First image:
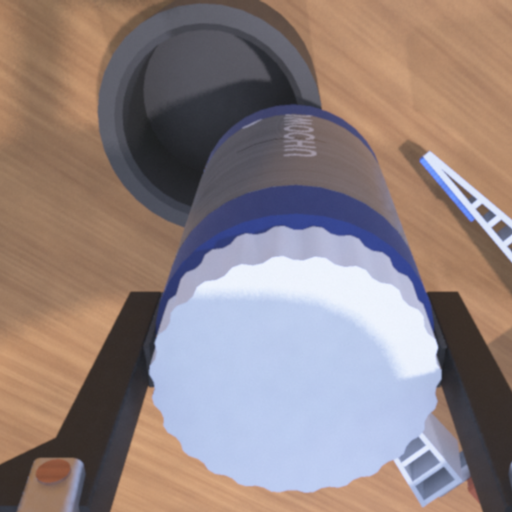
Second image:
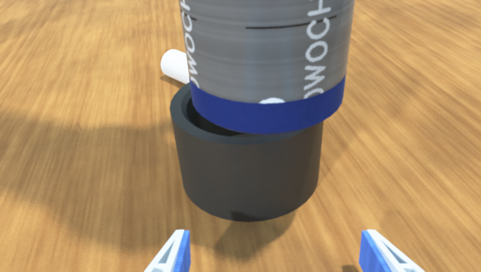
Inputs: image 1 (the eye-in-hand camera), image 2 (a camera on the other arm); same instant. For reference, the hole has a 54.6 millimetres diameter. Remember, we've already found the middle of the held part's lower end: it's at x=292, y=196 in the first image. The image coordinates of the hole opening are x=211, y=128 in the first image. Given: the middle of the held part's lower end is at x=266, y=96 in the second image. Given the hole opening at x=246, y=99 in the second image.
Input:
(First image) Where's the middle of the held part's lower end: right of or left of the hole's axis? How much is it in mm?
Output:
Right, 27.2 mm
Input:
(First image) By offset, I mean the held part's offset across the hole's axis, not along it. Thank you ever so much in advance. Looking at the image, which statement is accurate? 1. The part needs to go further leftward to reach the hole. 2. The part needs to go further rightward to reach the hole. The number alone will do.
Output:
1
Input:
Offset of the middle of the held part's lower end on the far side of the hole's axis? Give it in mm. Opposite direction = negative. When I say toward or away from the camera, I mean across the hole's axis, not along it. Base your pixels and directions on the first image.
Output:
10.7
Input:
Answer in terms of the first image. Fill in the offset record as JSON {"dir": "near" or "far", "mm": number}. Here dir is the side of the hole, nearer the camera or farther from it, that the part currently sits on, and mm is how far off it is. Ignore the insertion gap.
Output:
{"dir": "far", "mm": 10.7}
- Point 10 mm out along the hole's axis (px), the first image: x=207, y=137
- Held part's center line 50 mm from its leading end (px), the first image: x=293, y=272
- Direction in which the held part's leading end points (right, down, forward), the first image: [0.00, -0.53, 0.85]
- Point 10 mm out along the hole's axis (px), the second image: x=245, y=79
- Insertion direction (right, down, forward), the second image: [0.05, 0.82, 0.57]
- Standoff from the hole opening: 17.0 mm
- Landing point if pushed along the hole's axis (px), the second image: x=266, y=134
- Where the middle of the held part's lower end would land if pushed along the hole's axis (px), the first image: x=292, y=177
